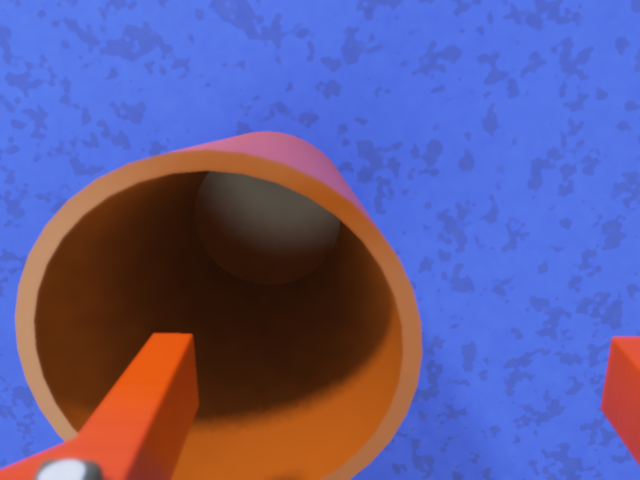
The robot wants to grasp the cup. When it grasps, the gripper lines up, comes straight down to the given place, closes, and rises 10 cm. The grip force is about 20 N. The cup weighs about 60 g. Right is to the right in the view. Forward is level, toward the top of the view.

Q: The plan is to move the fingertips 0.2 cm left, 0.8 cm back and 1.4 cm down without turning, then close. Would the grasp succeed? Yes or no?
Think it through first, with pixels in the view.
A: Open fingertips: (202, 368) and (558, 371)
Their height above the table: 8.5 cm
Way in: clear.
The fingers overlap it by 0.3 cm from their tips.
Width at the pads: 0.5 cm
Once gripped, the pads press on it about 5° from head-on.
Weight: about 60 g
Center of mass: (251, 261), 3.5 cm horizontally from the middle of where it's gripped
The pads can hold that.
Answer: Yes

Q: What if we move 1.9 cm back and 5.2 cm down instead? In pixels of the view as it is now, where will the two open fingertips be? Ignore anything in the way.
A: (245, 328) and (510, 329)
